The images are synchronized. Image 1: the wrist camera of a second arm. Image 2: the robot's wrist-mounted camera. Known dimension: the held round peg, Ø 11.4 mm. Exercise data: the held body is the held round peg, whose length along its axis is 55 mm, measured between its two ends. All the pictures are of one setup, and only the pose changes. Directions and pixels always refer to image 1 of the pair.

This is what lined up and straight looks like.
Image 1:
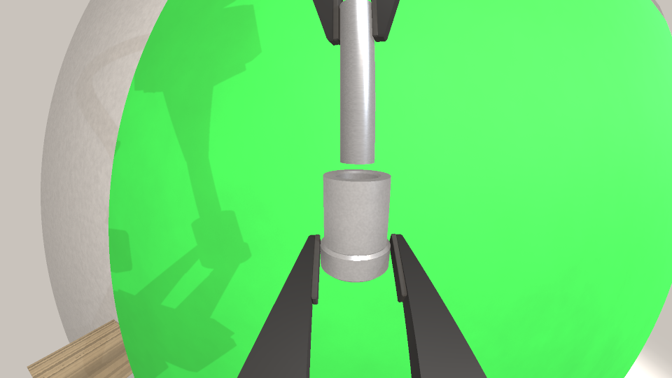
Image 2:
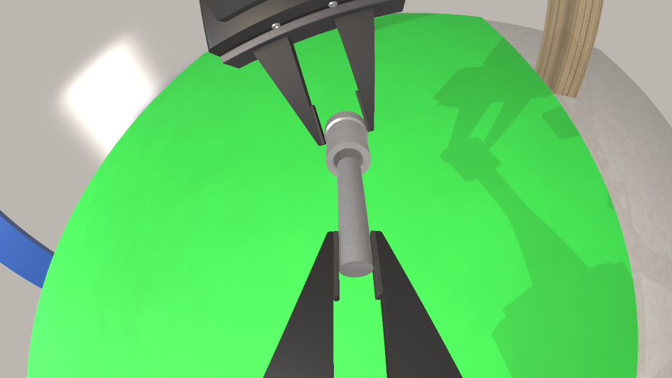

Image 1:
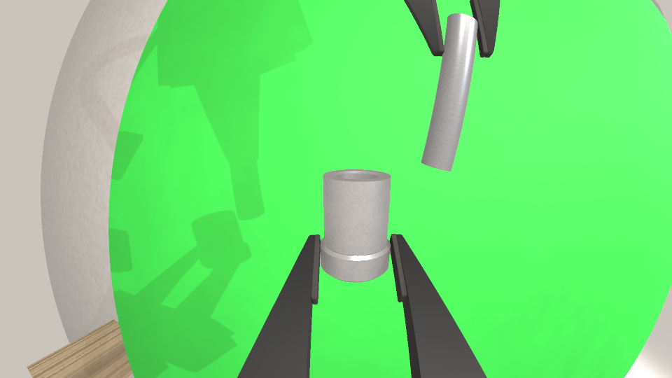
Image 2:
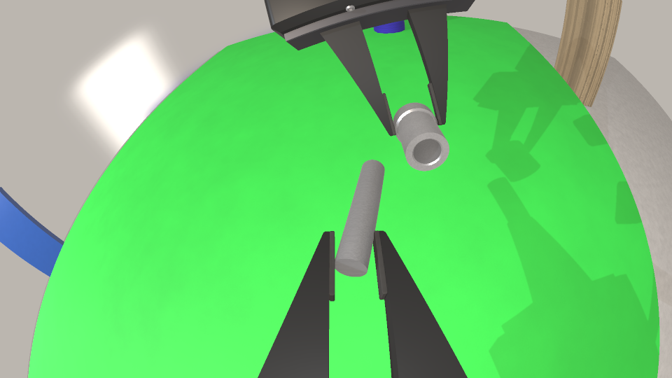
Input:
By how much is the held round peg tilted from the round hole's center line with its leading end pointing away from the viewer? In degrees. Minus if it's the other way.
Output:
1
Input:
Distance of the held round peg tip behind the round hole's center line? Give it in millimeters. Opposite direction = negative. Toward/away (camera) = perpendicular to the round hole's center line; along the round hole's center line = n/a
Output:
7.6
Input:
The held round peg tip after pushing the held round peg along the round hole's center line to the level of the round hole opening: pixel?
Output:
(435, 175)

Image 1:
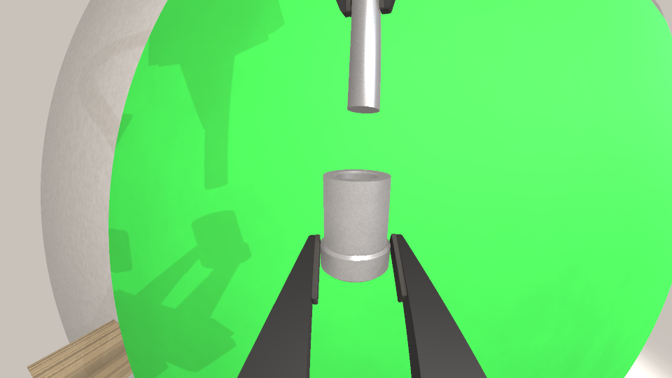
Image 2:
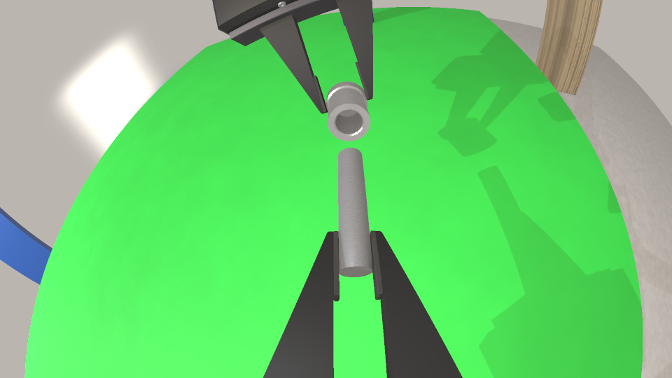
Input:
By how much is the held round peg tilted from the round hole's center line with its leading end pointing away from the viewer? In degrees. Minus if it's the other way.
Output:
-8
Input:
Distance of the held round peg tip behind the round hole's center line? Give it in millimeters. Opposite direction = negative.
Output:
6.1
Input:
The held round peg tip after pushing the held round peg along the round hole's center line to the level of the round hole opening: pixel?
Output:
(362, 171)

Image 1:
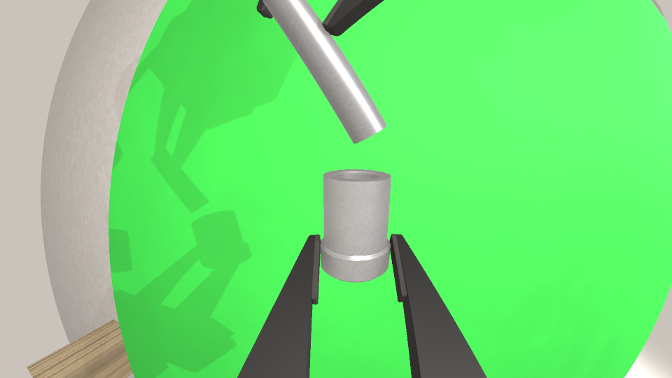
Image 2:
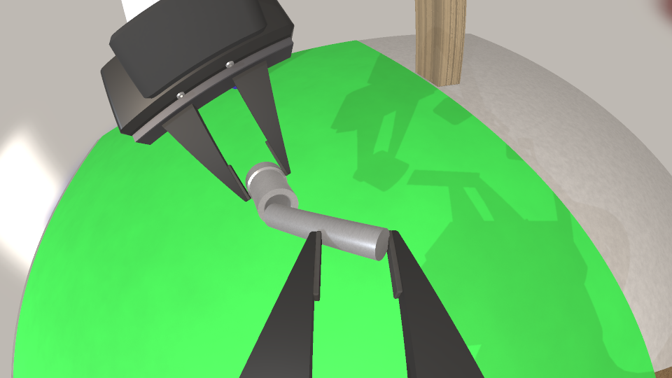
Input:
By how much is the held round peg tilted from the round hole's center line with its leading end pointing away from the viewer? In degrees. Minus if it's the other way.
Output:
5
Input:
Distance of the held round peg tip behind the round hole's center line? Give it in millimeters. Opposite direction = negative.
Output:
-7.2
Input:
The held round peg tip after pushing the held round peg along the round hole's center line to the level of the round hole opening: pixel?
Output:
(369, 179)
